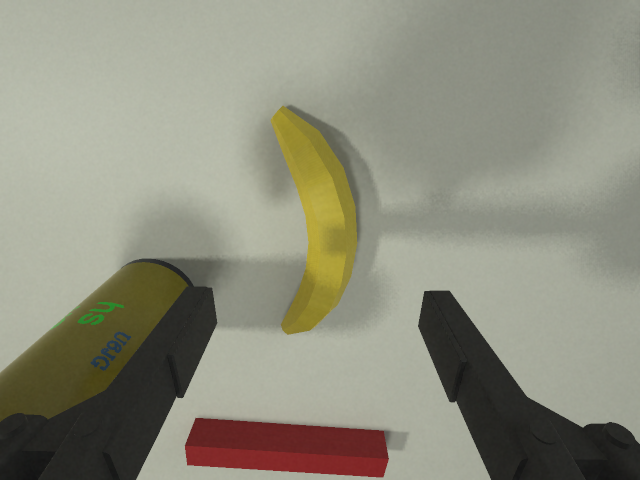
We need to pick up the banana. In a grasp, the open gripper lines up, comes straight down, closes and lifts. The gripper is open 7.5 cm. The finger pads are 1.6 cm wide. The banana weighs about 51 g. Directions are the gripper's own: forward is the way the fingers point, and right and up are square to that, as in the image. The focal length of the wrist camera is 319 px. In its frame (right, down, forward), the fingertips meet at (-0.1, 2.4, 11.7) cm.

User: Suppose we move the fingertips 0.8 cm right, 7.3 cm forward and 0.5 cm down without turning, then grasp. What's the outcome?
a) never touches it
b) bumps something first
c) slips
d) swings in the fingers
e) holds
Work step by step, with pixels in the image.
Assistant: Open fingertips: (268, 236) and (398, 238)
Their height above the table: 0.6 cm
Way in: clear.
The fingers overlap it by 1.8 cm from their tips.
Width at the pads: 2.7 cm
Once gripped, the pads press on it head-on.
Weight: about 51 g
Center of mass: (320, 242), 0.7 cm horizontally from the middle of where it's gripped
The pads can hold that.
Answer: e
